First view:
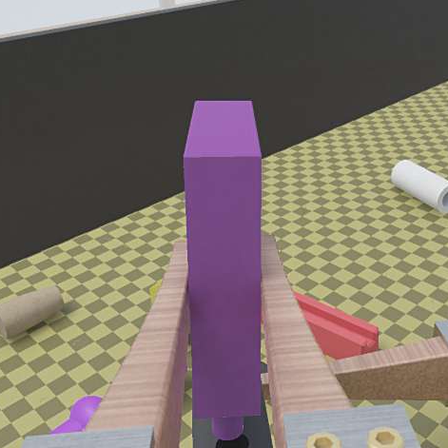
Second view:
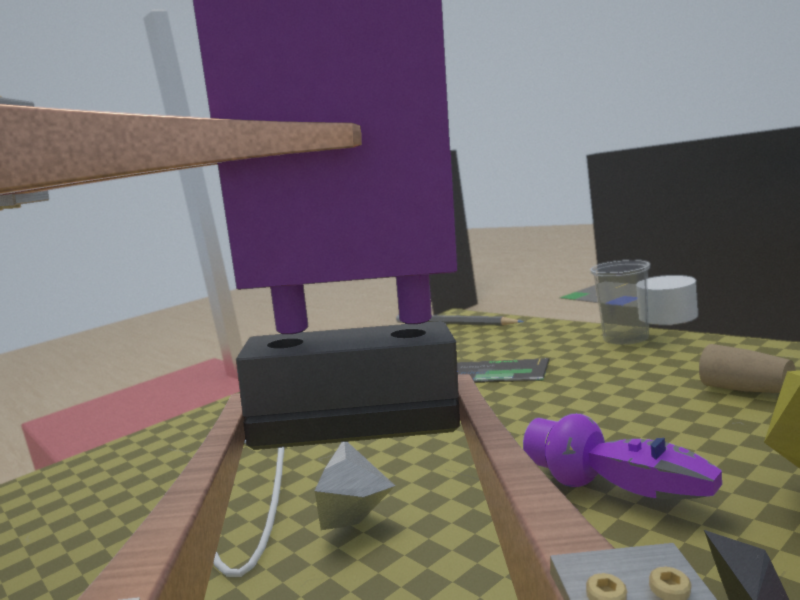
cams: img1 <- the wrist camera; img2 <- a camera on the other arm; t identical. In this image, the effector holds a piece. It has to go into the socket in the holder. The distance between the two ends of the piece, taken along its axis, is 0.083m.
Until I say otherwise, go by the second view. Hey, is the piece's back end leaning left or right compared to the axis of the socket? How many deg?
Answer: 1° left
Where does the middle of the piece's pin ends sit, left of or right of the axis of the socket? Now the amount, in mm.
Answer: 2.0 mm right
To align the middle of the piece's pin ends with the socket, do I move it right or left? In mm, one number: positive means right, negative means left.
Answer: -2.0
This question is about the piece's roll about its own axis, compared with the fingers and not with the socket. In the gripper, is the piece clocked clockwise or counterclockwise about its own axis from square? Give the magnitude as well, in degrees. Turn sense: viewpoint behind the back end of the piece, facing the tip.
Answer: 0°
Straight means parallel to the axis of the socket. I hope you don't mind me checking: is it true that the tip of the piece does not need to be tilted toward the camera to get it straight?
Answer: No
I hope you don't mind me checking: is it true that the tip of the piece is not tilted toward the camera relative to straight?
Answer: Yes
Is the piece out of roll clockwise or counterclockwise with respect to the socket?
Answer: clockwise
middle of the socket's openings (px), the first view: x=228, y=406
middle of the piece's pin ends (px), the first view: x=227, y=392
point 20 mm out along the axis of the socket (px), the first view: x=223, y=348
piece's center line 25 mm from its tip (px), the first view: x=226, y=319
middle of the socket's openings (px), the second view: x=347, y=338
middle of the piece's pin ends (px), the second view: x=354, y=325
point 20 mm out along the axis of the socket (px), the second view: x=340, y=260
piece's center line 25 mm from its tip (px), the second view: x=344, y=227
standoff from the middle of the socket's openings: 3.3 mm
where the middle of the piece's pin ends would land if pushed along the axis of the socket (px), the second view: x=355, y=337
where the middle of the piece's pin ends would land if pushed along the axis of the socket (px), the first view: x=228, y=401
